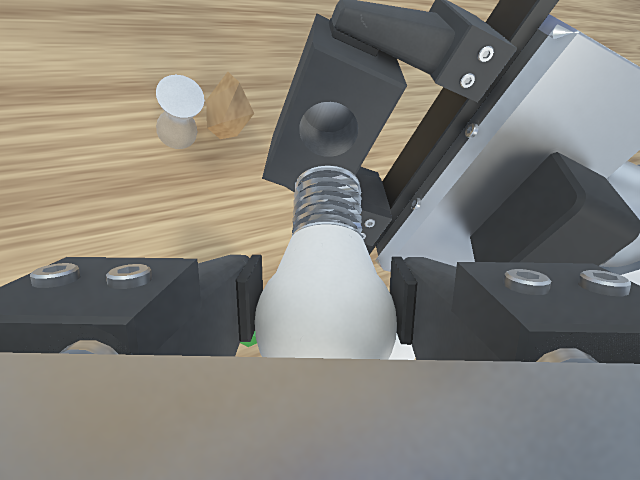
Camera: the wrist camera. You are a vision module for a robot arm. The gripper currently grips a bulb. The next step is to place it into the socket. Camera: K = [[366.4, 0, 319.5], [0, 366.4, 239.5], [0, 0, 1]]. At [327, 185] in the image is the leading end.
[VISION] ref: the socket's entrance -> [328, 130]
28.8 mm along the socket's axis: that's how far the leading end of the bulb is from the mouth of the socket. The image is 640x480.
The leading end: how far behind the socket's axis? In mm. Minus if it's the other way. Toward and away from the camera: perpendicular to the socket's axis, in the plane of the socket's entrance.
1
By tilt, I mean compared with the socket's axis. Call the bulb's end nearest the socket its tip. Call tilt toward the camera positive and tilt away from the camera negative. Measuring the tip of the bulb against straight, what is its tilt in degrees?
+17°
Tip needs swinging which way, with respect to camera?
Away from the camera.
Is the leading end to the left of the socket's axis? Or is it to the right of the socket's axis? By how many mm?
0 mm
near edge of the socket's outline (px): [329, 101]
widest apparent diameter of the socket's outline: 59 px
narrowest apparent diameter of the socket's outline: 55 px
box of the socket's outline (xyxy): [299, 101, 358, 156]
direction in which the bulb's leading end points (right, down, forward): [0.02, -0.87, 0.50]
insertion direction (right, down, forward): [0.03, -0.69, 0.73]
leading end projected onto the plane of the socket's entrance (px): [328, 132]
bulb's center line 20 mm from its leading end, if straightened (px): [326, 239]
